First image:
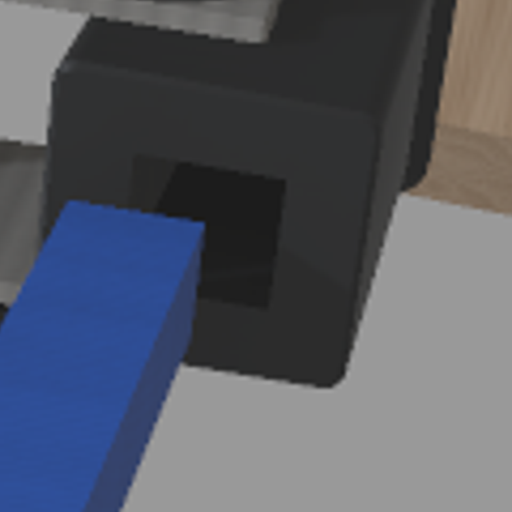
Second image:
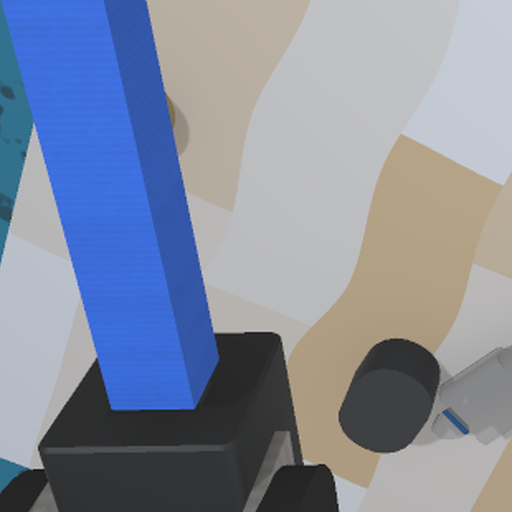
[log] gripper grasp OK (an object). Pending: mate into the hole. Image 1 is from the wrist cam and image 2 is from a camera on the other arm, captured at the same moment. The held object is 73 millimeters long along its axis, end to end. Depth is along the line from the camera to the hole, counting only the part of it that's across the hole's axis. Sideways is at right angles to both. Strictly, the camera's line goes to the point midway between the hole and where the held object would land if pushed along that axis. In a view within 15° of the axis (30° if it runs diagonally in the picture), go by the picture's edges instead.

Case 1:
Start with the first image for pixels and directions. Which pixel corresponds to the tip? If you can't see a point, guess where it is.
(131, 267)

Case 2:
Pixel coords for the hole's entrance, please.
(202, 232)

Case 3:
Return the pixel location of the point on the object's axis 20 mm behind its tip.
(48, 447)

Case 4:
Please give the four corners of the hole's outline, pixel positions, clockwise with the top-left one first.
(133, 152), (286, 180), (268, 310), (119, 284)

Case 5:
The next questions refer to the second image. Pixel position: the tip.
(167, 385)

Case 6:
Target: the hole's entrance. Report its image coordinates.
(167, 385)

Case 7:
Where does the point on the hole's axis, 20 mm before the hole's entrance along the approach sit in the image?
(125, 215)

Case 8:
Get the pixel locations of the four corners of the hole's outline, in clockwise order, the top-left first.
(139, 359), (223, 358), (197, 412), (106, 414)

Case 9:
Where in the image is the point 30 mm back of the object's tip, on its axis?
(101, 103)

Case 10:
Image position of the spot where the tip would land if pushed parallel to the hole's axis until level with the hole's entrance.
(172, 406)

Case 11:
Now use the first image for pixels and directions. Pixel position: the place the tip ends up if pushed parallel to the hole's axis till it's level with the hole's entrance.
(140, 247)

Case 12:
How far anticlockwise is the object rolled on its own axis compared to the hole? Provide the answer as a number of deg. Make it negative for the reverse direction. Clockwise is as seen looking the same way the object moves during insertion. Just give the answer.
0

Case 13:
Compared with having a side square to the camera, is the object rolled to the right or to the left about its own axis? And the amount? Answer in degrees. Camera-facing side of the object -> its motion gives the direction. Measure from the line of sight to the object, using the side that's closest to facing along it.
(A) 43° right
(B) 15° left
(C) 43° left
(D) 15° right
B

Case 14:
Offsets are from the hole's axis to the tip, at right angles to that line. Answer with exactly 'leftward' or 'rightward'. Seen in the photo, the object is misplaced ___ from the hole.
leftward

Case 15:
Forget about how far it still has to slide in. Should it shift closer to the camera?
Yes

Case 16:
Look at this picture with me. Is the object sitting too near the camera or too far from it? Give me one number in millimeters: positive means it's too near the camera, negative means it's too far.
-2.6 mm

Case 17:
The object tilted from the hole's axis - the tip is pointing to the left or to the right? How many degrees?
0°

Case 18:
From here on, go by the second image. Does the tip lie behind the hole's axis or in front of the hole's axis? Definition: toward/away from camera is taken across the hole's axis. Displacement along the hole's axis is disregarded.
in front

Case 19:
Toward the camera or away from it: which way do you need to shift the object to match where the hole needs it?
Away
